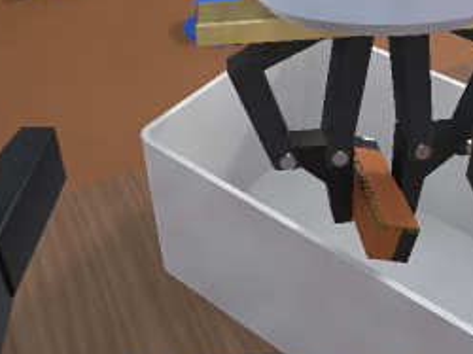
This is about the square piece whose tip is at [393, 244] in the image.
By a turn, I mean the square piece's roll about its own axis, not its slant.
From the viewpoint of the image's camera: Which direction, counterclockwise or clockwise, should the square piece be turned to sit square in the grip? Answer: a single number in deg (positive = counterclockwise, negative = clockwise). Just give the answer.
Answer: 14
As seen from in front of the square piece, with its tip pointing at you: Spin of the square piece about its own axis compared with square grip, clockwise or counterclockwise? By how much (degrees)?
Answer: clockwise, 14°
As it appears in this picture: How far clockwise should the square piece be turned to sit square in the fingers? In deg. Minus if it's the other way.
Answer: -14
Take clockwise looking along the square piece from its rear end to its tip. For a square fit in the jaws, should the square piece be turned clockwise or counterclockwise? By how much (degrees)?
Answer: clockwise, 14°
